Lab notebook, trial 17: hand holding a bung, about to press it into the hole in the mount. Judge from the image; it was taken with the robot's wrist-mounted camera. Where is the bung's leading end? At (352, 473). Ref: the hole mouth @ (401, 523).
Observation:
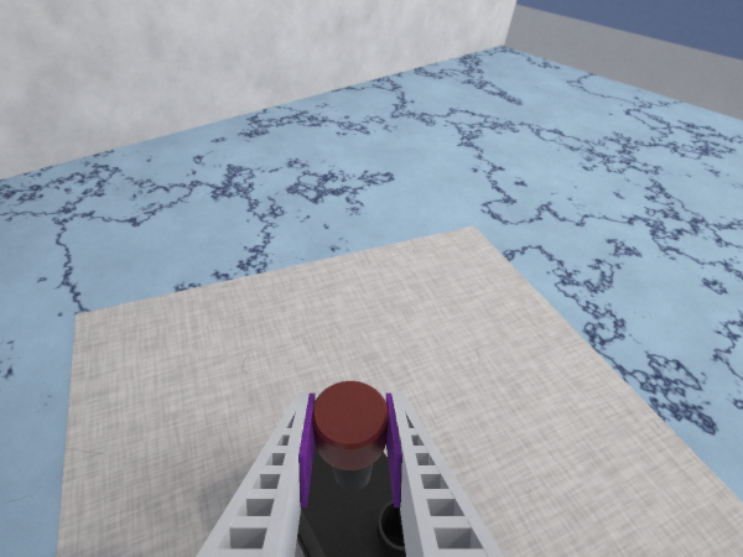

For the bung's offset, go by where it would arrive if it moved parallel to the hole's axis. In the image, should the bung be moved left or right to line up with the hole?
Right
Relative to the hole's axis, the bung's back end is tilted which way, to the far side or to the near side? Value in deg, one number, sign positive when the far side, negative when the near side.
0
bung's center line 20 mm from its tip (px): (351, 443)
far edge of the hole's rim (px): (403, 502)
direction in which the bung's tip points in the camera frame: [0.03, 0.79, 0.61]
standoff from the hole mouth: 41 mm
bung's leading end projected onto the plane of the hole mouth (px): (350, 520)
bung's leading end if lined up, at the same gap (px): (412, 477)
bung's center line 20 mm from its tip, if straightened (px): (354, 444)
